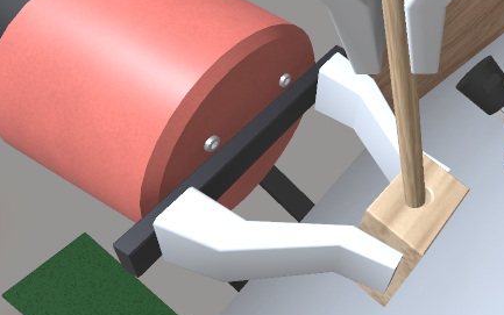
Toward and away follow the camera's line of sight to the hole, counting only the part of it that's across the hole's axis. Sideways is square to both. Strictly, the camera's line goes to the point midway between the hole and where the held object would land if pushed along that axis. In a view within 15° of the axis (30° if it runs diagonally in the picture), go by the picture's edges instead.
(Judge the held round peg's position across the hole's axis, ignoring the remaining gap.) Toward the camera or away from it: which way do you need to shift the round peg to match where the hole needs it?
Away
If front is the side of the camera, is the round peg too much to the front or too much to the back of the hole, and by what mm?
Too much to the front, 3.7 mm.
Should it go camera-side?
No.
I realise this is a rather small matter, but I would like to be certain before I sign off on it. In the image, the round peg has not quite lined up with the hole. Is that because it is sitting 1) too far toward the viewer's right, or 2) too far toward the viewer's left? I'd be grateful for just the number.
2
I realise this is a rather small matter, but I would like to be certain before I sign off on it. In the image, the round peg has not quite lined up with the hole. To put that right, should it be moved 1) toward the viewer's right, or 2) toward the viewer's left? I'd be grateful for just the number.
1
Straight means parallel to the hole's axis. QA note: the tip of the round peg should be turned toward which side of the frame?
Left
